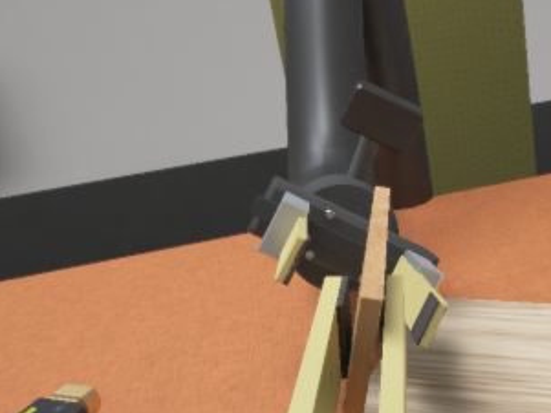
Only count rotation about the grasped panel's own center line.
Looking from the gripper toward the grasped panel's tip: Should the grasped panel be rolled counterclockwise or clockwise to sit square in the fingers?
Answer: Counterclockwise
